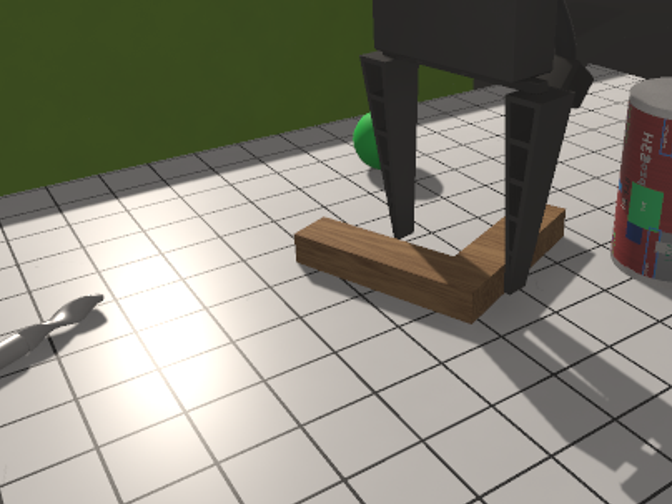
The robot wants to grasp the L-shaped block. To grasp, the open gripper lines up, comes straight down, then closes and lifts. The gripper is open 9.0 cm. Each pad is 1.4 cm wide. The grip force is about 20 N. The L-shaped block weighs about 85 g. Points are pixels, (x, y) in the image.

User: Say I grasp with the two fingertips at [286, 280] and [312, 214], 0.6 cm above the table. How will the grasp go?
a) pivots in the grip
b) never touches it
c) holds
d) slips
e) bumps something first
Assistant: d
